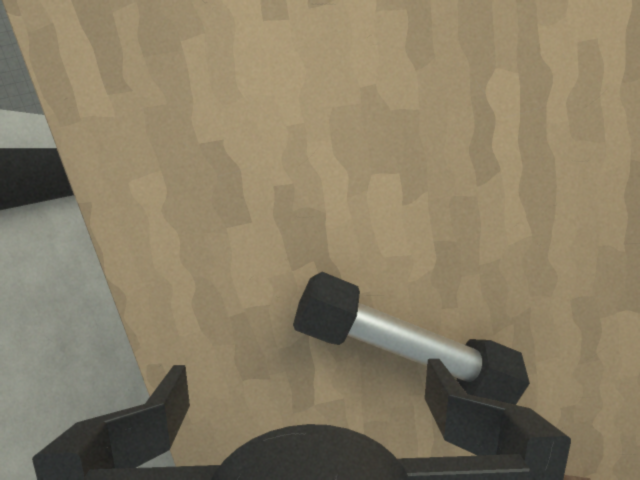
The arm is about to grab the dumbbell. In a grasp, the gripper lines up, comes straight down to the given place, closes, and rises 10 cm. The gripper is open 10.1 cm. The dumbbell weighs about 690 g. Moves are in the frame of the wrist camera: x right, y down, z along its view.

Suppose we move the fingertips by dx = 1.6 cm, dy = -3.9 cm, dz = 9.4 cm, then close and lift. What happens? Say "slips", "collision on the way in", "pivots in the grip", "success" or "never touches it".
slips
